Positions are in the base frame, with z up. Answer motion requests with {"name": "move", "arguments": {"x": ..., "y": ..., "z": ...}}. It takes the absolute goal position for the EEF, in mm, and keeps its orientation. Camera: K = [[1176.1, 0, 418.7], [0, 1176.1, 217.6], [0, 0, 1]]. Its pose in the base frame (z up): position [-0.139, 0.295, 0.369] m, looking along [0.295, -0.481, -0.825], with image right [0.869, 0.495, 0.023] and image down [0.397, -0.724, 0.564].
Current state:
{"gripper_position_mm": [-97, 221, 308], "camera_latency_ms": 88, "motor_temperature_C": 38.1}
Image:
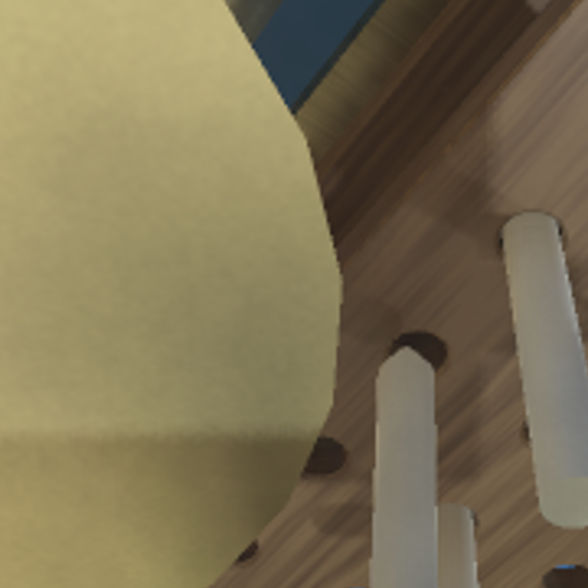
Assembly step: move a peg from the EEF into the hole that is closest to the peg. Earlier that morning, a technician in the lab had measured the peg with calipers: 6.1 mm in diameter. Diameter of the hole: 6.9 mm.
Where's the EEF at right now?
[-97, 221, 308]

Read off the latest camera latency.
88 ms

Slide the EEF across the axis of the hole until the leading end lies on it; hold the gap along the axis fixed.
{"name": "move", "arguments": {"x": -94, "y": 219, "z": 308}}
